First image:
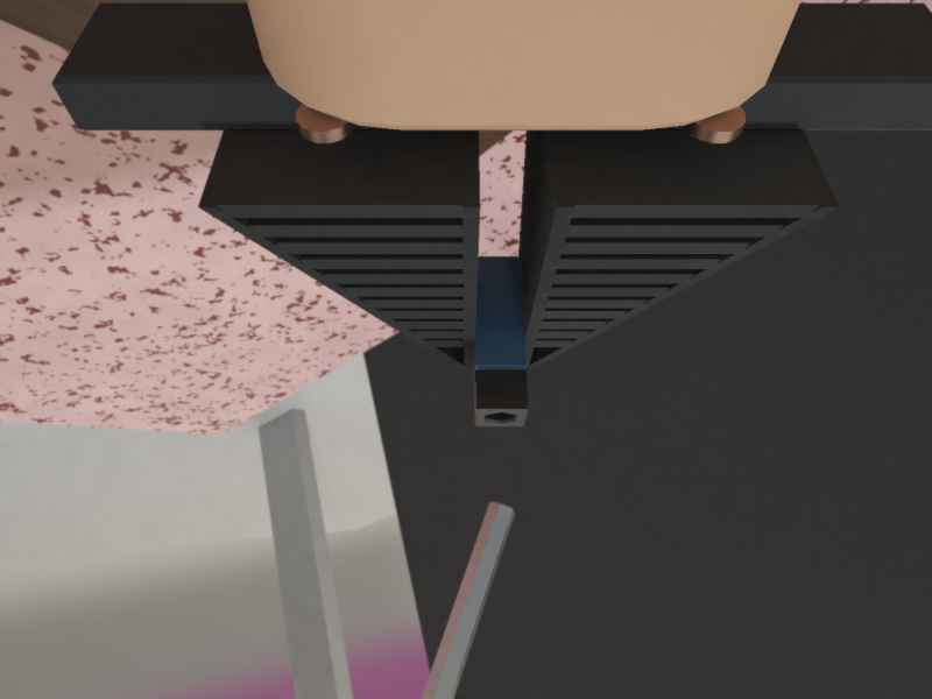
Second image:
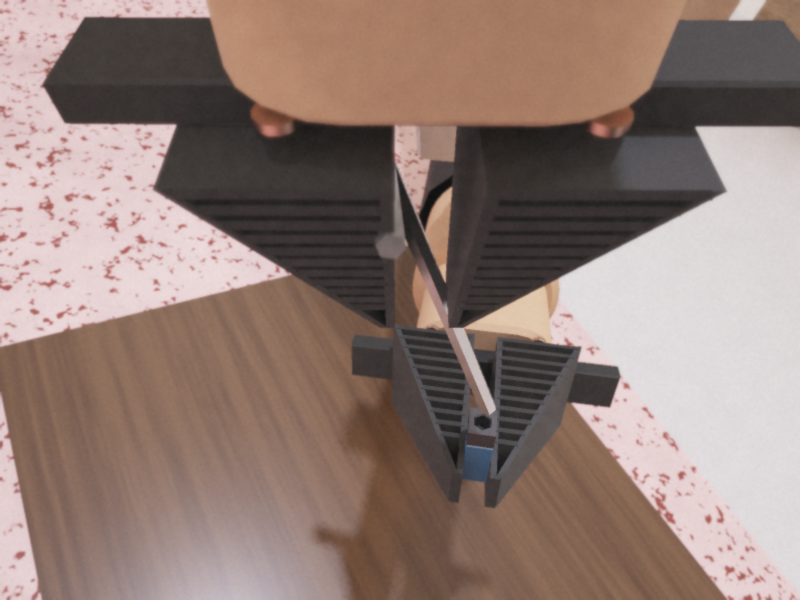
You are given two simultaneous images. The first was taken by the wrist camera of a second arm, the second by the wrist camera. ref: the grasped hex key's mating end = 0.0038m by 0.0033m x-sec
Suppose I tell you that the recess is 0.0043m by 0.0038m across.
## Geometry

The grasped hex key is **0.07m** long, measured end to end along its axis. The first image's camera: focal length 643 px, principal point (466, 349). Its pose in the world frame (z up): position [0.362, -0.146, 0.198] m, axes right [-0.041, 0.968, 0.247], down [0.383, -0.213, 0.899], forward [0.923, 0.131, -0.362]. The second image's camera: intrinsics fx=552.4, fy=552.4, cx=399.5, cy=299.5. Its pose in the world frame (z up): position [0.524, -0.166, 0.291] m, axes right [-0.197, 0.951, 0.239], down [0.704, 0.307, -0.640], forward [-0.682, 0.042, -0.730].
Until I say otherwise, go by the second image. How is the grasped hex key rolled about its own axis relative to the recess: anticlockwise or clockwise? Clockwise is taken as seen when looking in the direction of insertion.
anticlockwise
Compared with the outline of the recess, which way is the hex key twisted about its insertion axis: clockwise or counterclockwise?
It's twisted counterclockwise.
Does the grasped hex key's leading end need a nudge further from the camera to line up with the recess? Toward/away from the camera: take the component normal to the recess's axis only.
yes
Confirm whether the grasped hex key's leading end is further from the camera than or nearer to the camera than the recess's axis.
nearer
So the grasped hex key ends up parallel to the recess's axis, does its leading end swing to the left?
yes
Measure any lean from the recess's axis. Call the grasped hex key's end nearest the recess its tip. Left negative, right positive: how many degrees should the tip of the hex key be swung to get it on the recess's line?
-20°
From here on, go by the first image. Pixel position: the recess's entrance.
(500, 418)
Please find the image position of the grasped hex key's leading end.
(502, 506)
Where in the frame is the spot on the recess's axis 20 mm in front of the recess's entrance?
(504, 572)
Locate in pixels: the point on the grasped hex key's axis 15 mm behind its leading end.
(464, 619)
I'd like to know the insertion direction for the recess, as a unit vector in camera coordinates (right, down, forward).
[0.00, -0.91, 0.41]
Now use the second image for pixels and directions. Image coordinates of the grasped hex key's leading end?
(488, 408)
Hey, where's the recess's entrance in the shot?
(482, 421)
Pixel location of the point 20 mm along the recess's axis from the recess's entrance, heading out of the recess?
(492, 371)
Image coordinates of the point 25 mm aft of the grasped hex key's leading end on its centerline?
(458, 338)
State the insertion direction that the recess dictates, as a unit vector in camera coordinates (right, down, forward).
[0.00, 0.72, 0.70]
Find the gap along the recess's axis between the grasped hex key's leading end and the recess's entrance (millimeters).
11 mm
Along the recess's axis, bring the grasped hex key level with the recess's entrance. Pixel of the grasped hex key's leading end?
(483, 435)
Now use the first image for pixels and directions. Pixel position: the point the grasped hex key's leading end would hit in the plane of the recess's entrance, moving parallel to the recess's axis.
(501, 426)
